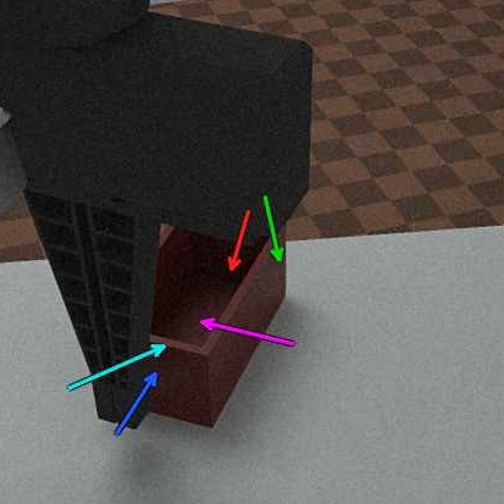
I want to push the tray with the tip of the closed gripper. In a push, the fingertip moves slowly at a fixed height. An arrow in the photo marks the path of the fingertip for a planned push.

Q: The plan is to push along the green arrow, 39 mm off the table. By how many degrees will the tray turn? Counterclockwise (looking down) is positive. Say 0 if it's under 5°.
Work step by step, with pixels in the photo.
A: The push goes from [265, 196] to [279, 259].
In the photo, it goes mostly down.
The center of mass is at [197, 316]. Projected to the push's height, it's at [195, 280].
The push's line passes right of the center of mass.
Pushing down, right of the center of mass, turns it clockwise.
Answer: -21
